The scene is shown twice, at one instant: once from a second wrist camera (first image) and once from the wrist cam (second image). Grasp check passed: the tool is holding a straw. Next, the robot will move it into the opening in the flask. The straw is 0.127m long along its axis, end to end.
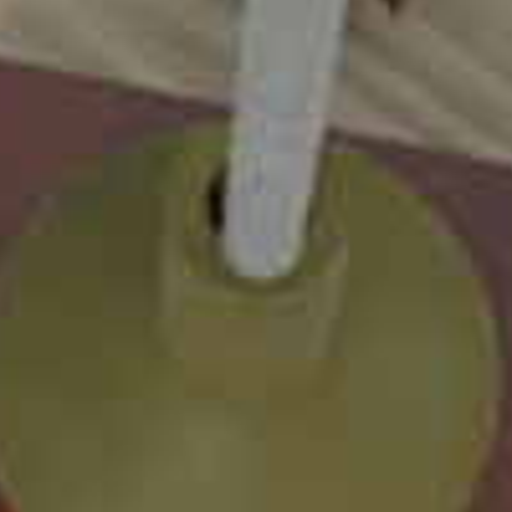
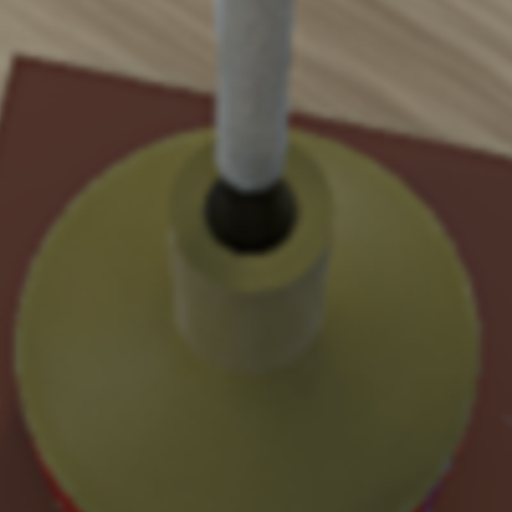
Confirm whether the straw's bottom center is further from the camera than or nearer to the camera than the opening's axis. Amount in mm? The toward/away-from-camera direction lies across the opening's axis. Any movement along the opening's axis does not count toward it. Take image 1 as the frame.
4.2 mm nearer
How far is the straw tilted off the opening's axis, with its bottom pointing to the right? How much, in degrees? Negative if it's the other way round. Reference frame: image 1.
0
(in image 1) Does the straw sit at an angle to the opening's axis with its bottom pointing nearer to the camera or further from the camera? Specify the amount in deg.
0°
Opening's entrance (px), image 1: (260, 202)
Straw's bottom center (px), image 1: (261, 241)
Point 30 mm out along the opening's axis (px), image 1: (279, 58)
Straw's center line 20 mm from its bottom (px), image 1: (274, 151)
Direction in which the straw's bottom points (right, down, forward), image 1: [-0.05, 0.34, 0.94]
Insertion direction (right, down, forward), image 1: [-0.05, 0.34, 0.94]
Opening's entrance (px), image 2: (251, 210)
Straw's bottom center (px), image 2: (251, 158)
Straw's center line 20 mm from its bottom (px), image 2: (253, 80)
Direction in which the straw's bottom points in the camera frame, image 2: [-0.01, 0.20, 0.98]
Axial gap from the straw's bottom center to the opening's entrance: 2.7 mm
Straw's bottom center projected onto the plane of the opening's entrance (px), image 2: (251, 167)
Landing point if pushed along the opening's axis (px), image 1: (260, 251)
